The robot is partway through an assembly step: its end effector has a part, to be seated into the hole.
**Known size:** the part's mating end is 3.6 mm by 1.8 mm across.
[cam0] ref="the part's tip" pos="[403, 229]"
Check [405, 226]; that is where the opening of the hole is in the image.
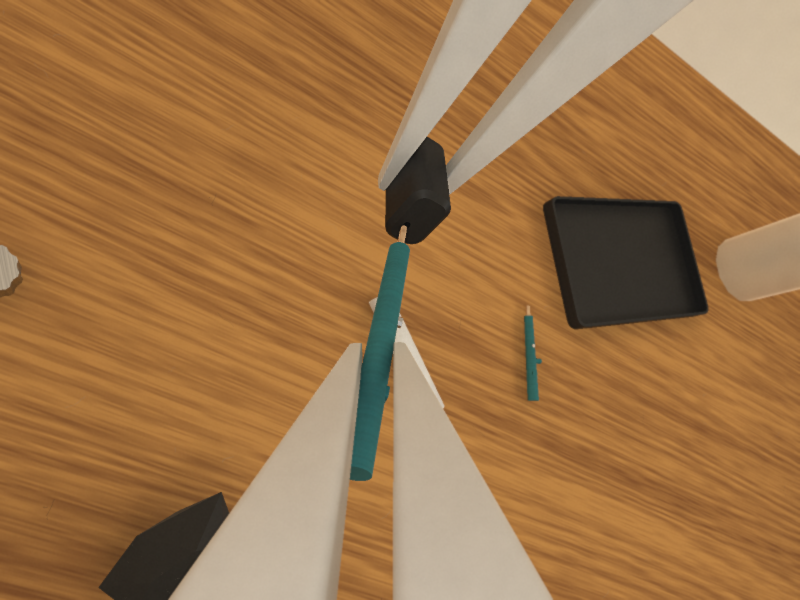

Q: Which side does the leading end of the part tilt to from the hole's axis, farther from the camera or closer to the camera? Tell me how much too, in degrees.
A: closer, 4 degrees
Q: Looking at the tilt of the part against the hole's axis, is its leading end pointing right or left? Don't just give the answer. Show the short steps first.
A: Leading end at [403, 229]
50 mm back along its center line: [375, 370]
If it were straight, that would be at [407, 364]
The difference has a component of 33.1 px left
At about 4.0 px/mm, that's 33.1 / 4.0 = 8.3 mm
Its rear end leans asin(8.3 / 50) = 10° that way, so its leading end points right
Answer: right
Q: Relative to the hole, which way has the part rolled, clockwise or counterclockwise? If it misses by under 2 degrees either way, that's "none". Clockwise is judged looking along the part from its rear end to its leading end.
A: counterclockwise
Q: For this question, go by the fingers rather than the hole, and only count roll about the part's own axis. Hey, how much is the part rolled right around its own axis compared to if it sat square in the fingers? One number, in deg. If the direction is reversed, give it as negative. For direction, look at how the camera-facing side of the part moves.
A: 15
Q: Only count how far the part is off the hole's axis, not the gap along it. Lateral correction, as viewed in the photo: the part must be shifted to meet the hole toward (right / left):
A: Right
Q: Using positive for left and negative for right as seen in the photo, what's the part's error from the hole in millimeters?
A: +0.6 mm
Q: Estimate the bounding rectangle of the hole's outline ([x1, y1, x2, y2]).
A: [400, 222, 410, 230]
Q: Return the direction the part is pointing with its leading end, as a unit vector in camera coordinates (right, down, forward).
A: [0.15, -0.79, 0.59]
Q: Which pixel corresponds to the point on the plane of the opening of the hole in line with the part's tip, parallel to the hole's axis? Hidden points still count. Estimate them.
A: [403, 228]
